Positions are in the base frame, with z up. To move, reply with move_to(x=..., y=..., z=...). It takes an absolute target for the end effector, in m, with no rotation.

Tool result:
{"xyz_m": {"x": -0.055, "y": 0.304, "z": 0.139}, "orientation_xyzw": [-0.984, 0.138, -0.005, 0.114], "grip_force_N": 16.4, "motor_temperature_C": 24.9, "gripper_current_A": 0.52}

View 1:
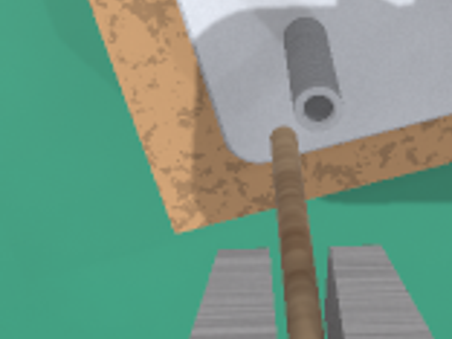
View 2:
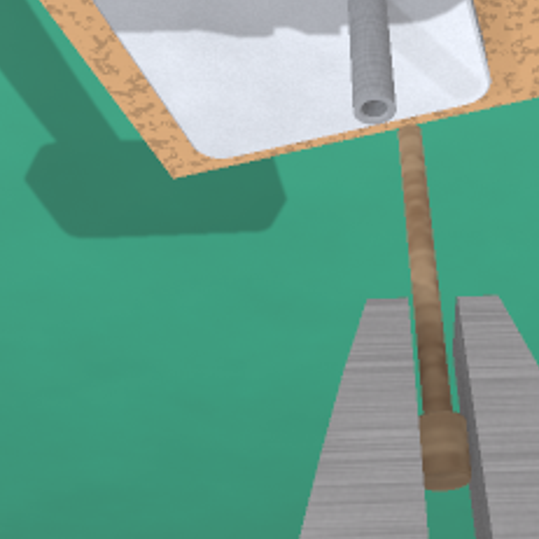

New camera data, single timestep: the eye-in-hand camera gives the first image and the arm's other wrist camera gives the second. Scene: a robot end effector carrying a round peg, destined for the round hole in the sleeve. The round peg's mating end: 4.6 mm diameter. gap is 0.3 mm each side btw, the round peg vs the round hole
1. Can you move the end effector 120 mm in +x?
move_to(x=0.065, y=0.304, z=0.139)
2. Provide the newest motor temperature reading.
24.9 C
